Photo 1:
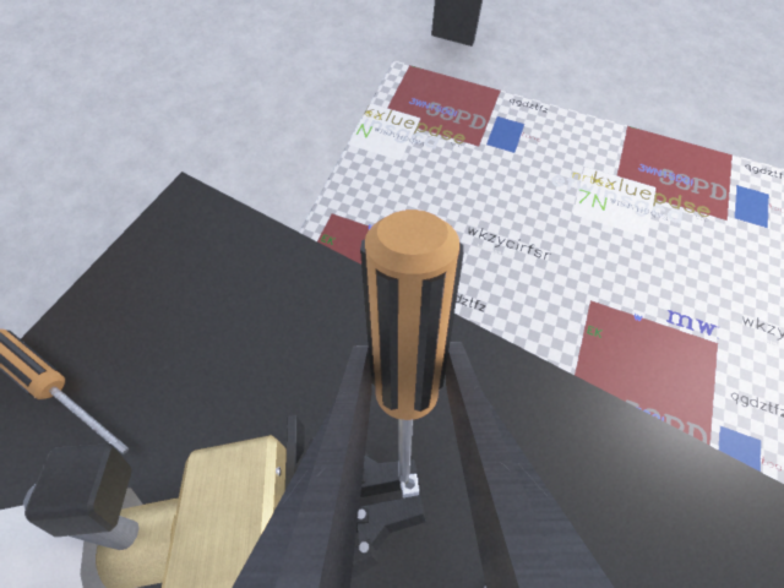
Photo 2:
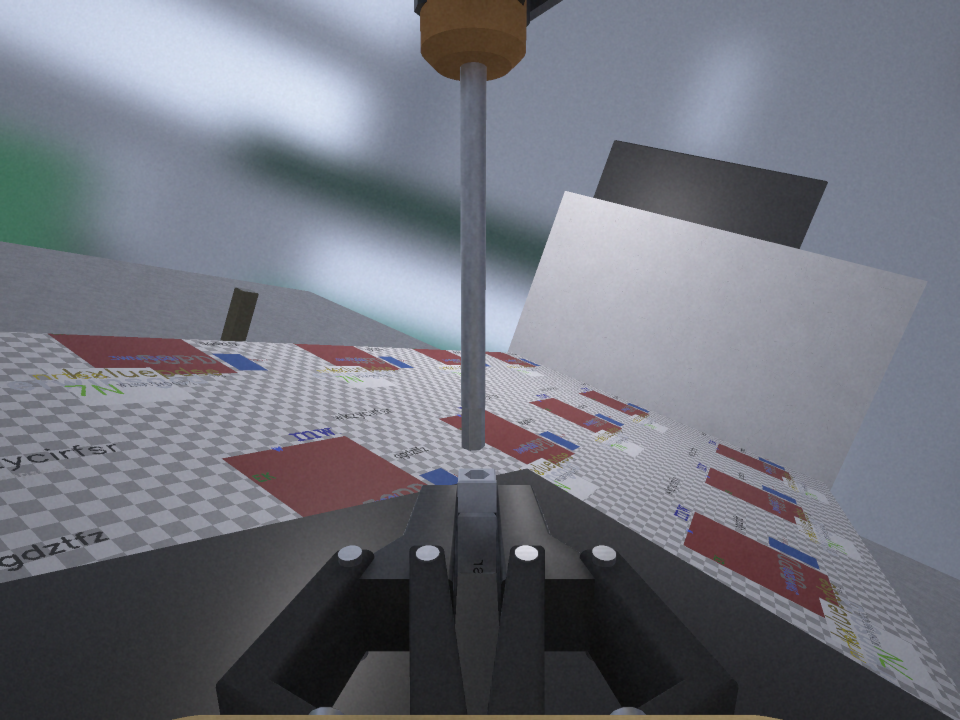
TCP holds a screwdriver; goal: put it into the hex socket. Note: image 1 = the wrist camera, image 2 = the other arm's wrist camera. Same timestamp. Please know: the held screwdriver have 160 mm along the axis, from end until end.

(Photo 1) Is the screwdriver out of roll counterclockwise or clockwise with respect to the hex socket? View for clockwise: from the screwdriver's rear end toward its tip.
Counterclockwise
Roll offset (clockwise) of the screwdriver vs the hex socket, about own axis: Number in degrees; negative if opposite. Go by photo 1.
-11.1
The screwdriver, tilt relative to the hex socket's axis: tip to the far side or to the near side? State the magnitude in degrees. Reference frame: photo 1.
Near side, 0.2 degrees
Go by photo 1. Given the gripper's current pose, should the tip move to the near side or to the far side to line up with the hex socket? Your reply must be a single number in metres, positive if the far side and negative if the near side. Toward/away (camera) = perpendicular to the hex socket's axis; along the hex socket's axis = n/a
-0.0005
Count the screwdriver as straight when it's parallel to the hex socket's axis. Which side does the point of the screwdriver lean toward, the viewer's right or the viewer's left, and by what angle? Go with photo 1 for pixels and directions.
The viewer's left, 1.7°
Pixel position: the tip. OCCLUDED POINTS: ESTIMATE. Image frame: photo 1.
(403, 477)
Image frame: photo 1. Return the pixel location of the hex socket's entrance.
(409, 483)
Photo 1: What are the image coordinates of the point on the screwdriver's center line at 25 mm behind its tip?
(404, 458)
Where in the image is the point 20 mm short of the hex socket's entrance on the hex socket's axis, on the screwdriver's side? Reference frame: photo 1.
(409, 469)
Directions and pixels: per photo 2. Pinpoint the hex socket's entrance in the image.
(477, 474)
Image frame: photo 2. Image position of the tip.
(473, 447)
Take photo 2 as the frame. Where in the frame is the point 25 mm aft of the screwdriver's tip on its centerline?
(473, 341)
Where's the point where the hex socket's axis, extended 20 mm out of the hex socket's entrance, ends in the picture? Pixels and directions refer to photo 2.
(477, 393)
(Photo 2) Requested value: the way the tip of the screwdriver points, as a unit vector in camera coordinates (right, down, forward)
[0.00, 0.99, 0.12]
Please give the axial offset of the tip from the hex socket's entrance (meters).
0.0078 m
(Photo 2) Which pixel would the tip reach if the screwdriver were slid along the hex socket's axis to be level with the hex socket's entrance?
(473, 479)
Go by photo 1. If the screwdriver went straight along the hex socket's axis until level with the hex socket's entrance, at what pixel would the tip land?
(404, 482)
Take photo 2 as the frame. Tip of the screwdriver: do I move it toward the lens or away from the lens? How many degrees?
Away from the lens, 1.7°
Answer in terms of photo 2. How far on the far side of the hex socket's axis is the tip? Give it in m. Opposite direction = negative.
-0.0029
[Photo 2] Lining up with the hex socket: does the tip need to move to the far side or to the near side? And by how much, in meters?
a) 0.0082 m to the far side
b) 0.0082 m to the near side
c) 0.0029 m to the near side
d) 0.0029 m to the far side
d
